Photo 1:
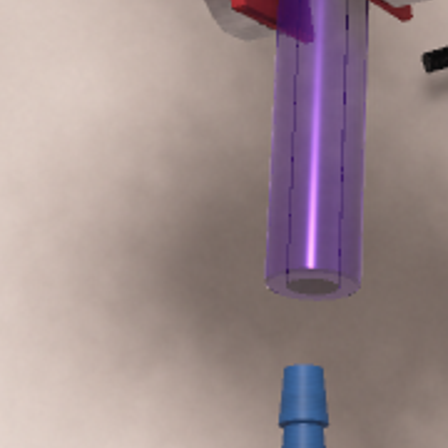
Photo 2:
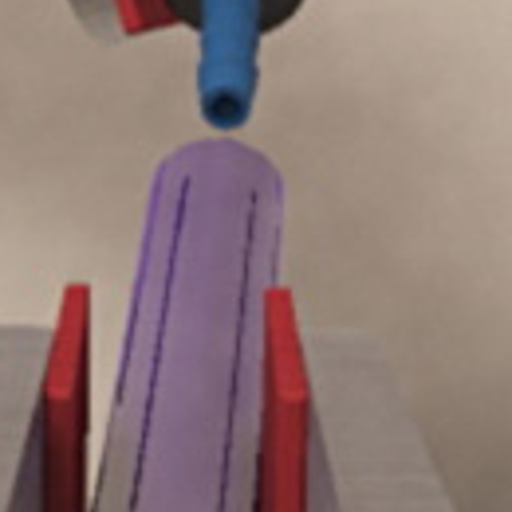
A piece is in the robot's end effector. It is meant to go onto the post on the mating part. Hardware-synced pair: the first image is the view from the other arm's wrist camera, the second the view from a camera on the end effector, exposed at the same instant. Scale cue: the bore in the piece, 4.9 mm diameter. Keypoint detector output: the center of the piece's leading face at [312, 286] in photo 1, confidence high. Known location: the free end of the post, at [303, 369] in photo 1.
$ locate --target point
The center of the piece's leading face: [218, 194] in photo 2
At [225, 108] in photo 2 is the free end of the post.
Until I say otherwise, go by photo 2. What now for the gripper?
Swing the piece's tail end 2 degrees right, pivoting on its leading end. Move the piece 1.8 mm toward the camera. Then push it straight on.

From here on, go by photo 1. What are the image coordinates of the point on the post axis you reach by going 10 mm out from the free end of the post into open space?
[303, 263]

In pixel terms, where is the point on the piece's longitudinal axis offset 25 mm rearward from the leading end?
[322, 42]

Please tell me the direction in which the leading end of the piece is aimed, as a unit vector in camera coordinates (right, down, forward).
[-0.04, 0.96, -0.29]

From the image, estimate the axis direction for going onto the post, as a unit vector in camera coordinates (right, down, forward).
[0.00, 0.95, -0.30]

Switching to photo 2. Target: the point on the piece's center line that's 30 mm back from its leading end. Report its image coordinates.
[179, 486]

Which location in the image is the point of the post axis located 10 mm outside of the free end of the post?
[221, 183]

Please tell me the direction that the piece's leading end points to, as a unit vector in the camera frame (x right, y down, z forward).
[0.08, -0.45, 0.89]

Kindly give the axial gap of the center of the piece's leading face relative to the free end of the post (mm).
8.4 mm

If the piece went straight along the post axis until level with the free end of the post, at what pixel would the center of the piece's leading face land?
[222, 131]

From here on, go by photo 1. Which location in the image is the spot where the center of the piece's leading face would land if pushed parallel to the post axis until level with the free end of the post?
[312, 374]
